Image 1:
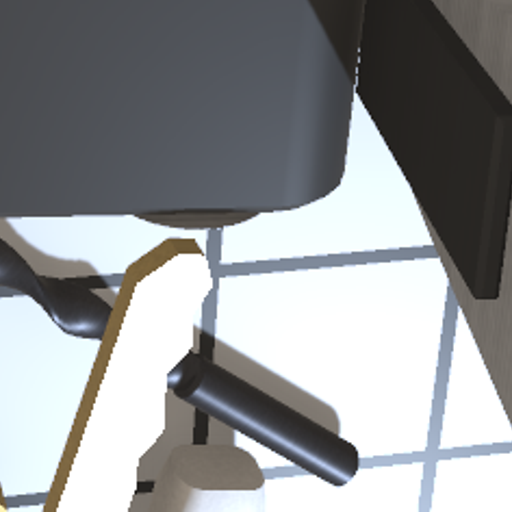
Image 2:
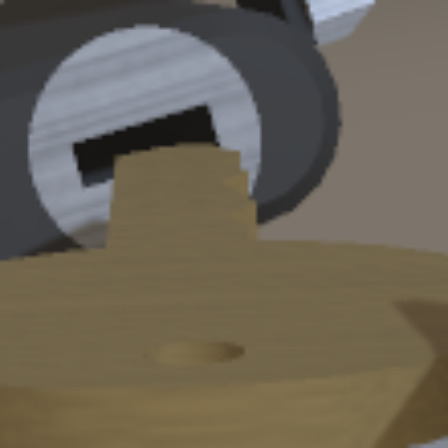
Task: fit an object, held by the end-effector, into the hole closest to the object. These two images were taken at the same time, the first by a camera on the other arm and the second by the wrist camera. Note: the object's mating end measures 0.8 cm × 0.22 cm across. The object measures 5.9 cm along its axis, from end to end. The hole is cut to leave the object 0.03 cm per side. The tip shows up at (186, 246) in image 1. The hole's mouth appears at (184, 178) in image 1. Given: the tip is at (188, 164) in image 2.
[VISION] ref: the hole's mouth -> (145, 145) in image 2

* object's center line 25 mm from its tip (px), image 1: (102, 478)
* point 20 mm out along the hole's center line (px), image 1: (168, 382)
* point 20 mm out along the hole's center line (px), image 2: (224, 176)
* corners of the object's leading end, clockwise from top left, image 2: (166, 146), (208, 144), (210, 182), (168, 184)
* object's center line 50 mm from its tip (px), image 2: (194, 373)
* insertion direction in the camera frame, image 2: [-0.24, -0.07, 0.97]
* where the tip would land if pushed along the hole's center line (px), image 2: (162, 154)
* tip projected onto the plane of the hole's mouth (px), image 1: (192, 172)
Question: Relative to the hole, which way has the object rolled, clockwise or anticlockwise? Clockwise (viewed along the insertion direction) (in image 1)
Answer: clockwise
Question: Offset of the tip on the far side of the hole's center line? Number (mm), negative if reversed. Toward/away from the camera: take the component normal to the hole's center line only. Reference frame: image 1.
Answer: +0.9
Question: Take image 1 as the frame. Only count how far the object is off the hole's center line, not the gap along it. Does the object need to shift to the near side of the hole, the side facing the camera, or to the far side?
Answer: near
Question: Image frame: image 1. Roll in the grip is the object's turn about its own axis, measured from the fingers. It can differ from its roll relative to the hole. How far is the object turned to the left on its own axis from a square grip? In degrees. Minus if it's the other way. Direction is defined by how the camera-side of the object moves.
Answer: 0.0
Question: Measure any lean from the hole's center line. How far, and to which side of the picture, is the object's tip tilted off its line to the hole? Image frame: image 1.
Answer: 13.0° to the right
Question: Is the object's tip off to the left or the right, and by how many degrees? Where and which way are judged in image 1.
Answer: The right, 13.0°
